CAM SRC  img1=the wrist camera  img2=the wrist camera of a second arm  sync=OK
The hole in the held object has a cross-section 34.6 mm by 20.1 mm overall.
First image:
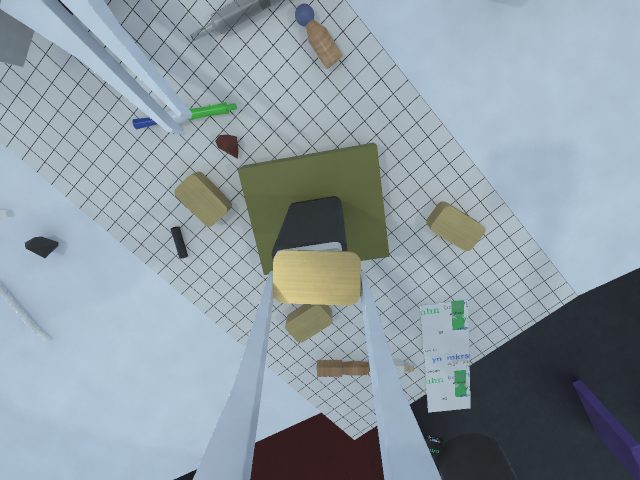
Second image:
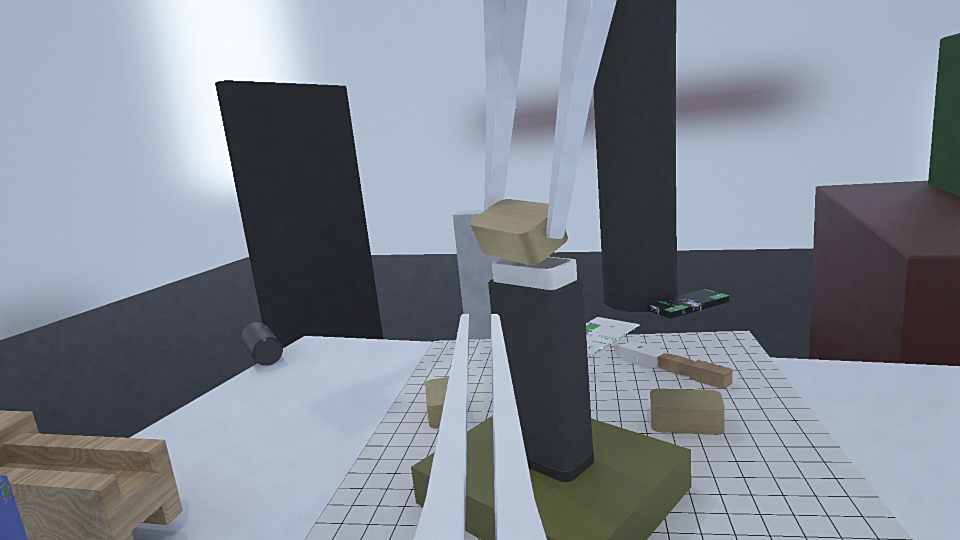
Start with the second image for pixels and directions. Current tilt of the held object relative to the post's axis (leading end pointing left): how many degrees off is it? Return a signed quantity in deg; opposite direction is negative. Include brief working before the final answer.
Leading end at (523, 245)
10 mm back along its center line: (515, 224)
If it were straight, that would be at (521, 221)
The difference has a component of 5.9 px left
At about 2.45 px/mm, that's 5.9 / 2.45 = 2.4 mm
Its tail end leans asin(2.4 / 10) = 14° that way, so its leading end points right
Answer: -14
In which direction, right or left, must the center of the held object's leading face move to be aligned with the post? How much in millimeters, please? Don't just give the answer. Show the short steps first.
Leading end at (523, 245), post at (532, 261)
Gap along the axis ≈ 6.5 mm
Pushed straight on, it lands at (524, 260)
Its miss has a component of 7.9 px left
Scale that way ≈ 2.42 px/mm
Offset = 7.9 / 2.42 = 3.3 mm
Answer: right, 3.3 mm
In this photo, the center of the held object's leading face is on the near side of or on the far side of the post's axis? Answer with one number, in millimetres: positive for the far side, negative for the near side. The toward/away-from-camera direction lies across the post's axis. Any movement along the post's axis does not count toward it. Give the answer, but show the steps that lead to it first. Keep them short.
The second image: leading end at (523, 245), post at (532, 261)
The first image: leading end at (318, 274), post at (310, 269)
Let g be the gap along the axis, d the offset away from the second image's camera, and s the offset to the right in the second image
s ≈ -3.3 mm
In the second image it looks 7.0 mm out along the axis: 0.97 g + 0.23 d = 7.0
In the first image it looks 4.2 mm across the axis (right is positive): 0.83 d - 0.56 s = 4.2
Solving: g = 6.5 mm, d = 2.8 mm
Answer: +2.8
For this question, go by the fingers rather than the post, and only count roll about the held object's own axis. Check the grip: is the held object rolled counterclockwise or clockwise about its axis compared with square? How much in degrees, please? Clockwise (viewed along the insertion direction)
clockwise, 1 degree
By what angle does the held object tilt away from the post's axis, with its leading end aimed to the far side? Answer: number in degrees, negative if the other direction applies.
+16
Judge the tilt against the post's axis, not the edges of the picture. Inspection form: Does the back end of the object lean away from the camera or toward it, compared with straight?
The back end leans 16° toward the camera.
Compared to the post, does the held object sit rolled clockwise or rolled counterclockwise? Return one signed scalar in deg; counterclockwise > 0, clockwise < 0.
-10
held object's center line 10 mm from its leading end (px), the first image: (317, 276)
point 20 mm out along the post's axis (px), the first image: (307, 289)
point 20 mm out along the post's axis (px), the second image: (529, 213)
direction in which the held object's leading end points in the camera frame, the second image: [0.35, 0.82, 0.45]
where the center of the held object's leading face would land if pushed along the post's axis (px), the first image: (318, 268)
